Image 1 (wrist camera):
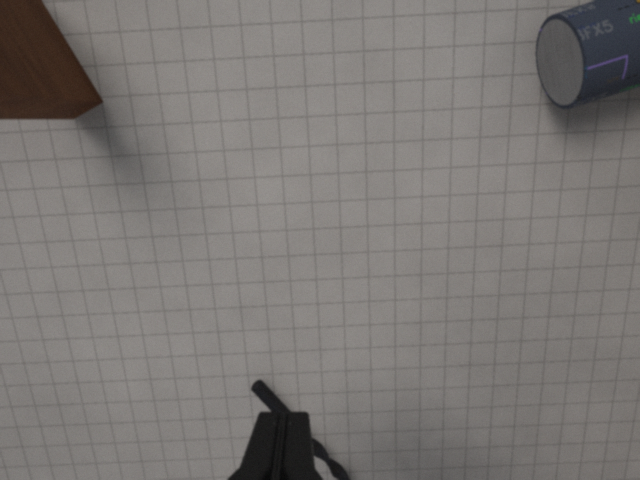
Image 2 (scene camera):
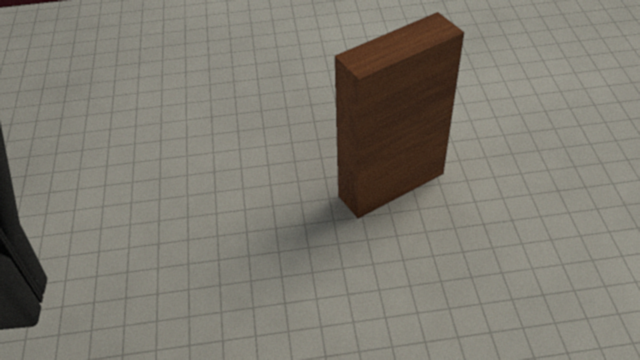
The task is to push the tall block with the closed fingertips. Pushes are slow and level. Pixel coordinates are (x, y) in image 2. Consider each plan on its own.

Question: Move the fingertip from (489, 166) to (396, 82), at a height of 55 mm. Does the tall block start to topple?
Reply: Yes.

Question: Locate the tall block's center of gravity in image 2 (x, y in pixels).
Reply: (395, 121)

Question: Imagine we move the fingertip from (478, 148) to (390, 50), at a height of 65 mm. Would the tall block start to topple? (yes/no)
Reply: yes
